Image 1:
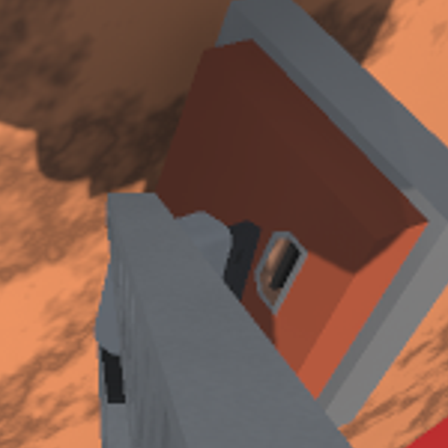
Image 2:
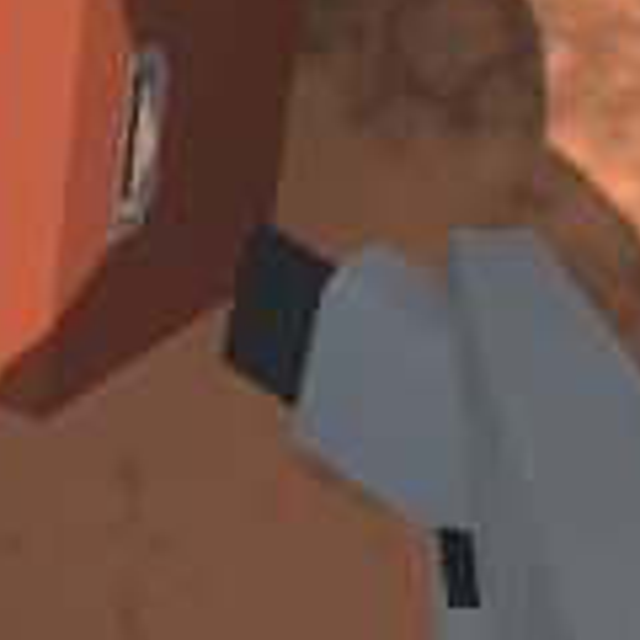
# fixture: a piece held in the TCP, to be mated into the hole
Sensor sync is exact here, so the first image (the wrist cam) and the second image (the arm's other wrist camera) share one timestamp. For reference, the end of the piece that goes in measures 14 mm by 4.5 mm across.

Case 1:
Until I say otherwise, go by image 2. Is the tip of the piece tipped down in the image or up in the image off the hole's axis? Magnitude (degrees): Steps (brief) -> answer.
Tip at [247, 286]
20 mm back along its center line: [442, 411]
If it were straight, that would be at [470, 352]
The difference has a component of 64.3 px down in the image
At about 12.64 px/mm, that's 64.3 / 12.64 = 5.1 mm
Its tail end leans asin(5.1 / 20) = 15° that way, so its tip points up in the image
=> up, 15°
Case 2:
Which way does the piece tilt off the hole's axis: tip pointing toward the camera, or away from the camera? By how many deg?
away, 3°
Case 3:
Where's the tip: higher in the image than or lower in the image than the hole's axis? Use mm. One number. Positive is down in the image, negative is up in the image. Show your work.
Tip at [247, 286], hole at [140, 141]
Gap along the axis ≈ 12.3 mm
Pushed straight in, it lands at [120, 250]
Its miss has a component of 109.7 px down in the image
Scale that way ≈ 11.57 px/mm
Offset = 109.7 / 11.57 = 9.5 mm
=> 9.5
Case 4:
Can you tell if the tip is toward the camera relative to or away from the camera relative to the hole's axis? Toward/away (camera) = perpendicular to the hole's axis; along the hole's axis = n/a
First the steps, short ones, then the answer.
Image 2: tip at [247, 286], hole at [140, 141]
Image 1: tip at [240, 260], hole at [277, 268]
Let g be the gap along the axis, d the offset away from image 2's camera, and s the offset downward in image 2
s ≈ 9.5 mm
In image 2 it looks 11.8 mm out along the axis: 0.9 g + 0.44 d - 0.01 s = 11.8
In image 1 it looks -3.1 mm across the axis (down is positive): -0.99 d - 0.12 s = -3.1
Solving: g = 12.2 mm, d = 2.0 mm
=> away
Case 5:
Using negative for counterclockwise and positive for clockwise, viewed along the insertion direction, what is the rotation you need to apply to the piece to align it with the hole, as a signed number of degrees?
+16°
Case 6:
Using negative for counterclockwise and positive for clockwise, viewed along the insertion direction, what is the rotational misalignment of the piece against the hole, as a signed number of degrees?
-16°
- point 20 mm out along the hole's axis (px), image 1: [178, 303]
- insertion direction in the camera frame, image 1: [0.89, -0.21, 0.39]
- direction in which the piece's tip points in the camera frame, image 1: [0.78, -0.14, 0.61]
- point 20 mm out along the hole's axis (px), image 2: [353, 197]
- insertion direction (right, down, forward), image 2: [-0.89, -0.21, 0.39]
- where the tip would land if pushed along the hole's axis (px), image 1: [302, 238]
